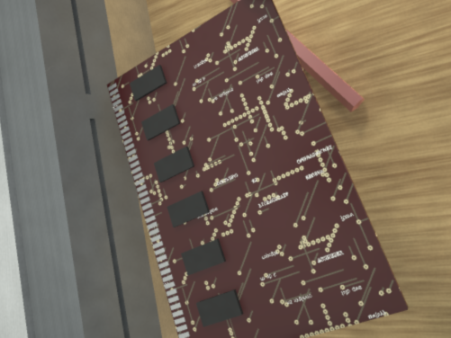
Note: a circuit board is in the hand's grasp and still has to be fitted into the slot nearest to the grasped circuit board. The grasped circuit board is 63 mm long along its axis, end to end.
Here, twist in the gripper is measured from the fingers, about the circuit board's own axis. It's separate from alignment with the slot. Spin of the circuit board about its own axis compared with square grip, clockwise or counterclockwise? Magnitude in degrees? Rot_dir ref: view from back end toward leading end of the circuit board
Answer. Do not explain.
1° clockwise
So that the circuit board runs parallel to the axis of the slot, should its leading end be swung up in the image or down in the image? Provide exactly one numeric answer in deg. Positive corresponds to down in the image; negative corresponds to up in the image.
-12
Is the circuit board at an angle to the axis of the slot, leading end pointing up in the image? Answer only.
no
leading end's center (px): (144, 212)
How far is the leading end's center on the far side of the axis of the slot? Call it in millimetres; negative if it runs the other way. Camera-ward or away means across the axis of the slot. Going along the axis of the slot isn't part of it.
0.7
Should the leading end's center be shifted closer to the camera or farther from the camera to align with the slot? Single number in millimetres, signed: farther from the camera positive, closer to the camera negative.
-0.7
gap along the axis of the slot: 13.2 mm
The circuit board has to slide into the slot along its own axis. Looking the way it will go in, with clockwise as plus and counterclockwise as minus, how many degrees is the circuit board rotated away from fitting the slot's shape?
+4°
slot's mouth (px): (114, 258)
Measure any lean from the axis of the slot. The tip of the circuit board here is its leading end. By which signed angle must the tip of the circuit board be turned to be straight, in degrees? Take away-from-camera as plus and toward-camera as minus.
+3°
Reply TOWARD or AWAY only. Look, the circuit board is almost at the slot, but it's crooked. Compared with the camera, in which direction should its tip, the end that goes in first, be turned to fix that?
AWAY
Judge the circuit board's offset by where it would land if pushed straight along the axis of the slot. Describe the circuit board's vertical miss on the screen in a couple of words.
Too far up
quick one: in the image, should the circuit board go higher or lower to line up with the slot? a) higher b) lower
b
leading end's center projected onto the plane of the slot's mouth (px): (114, 218)
